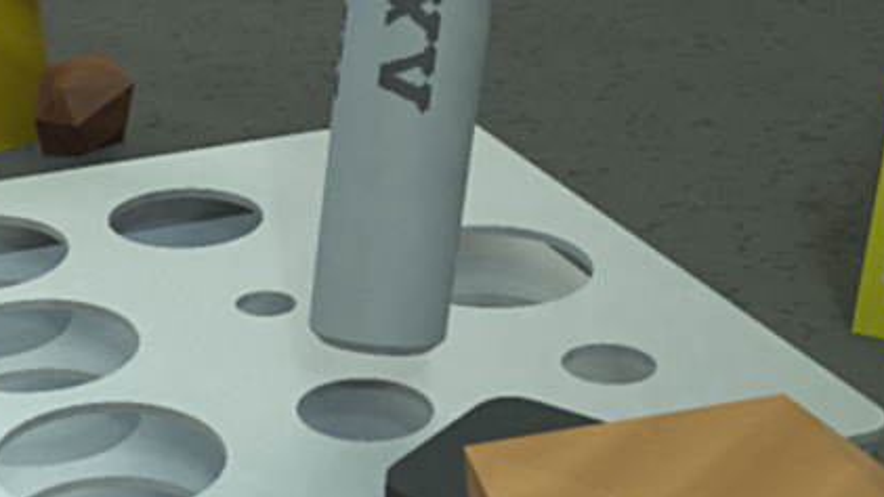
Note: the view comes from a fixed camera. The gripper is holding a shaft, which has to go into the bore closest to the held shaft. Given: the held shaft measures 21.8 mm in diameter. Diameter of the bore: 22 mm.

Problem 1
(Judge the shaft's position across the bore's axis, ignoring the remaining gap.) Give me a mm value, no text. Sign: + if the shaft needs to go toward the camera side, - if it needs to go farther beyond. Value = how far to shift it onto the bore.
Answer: 2

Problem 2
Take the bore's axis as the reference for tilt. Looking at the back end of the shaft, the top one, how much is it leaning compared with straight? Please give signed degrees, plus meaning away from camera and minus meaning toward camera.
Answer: +14°

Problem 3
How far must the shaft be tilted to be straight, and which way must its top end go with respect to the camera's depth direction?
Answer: 14 degrees, top end toward the camera

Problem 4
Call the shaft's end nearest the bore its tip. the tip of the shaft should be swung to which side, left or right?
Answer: right

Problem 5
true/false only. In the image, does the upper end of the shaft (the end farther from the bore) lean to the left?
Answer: false

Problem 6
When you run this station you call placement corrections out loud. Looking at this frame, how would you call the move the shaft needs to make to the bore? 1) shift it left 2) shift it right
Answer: 1

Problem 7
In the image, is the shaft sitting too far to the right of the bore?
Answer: Yes

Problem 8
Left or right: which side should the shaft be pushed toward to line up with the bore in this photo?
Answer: left
